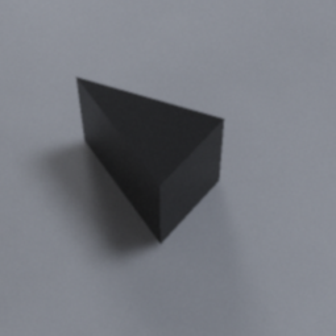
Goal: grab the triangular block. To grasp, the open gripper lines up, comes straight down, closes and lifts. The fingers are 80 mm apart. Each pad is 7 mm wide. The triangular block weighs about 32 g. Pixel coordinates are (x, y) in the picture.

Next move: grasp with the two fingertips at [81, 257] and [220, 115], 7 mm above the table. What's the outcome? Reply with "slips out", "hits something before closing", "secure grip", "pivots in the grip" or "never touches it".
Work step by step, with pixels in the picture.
Way in: clear.
The fingers overlap it by 31 mm from their tips.
Width at the pads: 27 mm
Once gripped, the pads press on it about 20° from head-on.
Weight: about 32 g
Center of mass: [153, 157], 2 mm horizontally from the middle of where it's gripped
The pads can hold that.
Answer: secure grip
